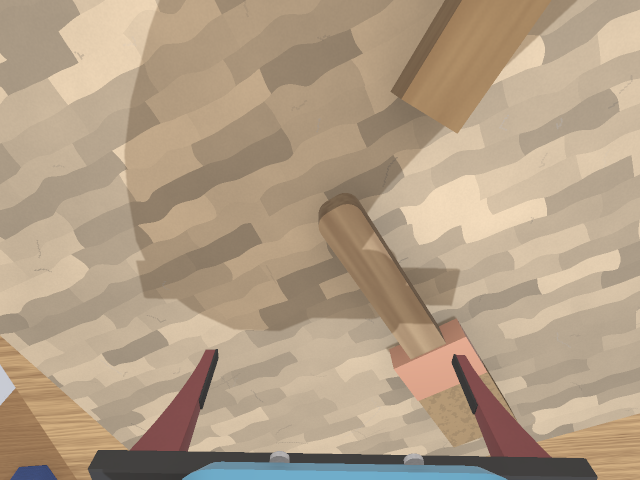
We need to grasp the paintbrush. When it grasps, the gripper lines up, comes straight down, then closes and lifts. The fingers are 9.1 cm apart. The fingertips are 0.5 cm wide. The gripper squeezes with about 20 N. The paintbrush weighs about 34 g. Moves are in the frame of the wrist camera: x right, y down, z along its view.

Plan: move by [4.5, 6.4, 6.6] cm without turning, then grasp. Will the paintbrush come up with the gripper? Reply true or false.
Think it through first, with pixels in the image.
Open fingertips: [329, 433] and [491, 436]
Their height above the table: 0.5 cm
Way in: clear.
The fingers overlap it by 0.7 cm from their tips.
They only catch its edge, so the first finger pushes it aside.
Answer: false

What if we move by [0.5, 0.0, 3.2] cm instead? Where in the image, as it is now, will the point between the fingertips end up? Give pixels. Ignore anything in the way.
[344, 335]

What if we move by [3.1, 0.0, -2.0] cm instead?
[431, 373]

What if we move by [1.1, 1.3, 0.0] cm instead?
[365, 388]

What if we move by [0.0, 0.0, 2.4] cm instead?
[333, 339]

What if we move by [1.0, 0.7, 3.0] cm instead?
[354, 352]

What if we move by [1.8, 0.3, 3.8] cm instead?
[369, 339]
